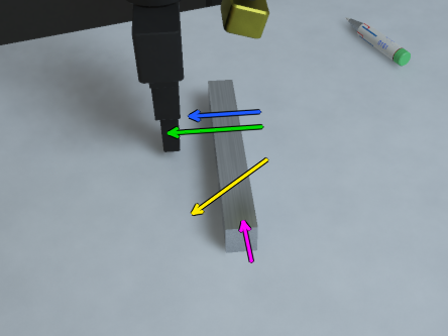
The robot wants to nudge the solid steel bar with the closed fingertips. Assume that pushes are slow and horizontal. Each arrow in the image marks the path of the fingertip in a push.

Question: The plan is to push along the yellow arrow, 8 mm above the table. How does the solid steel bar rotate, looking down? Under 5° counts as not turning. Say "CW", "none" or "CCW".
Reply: CW
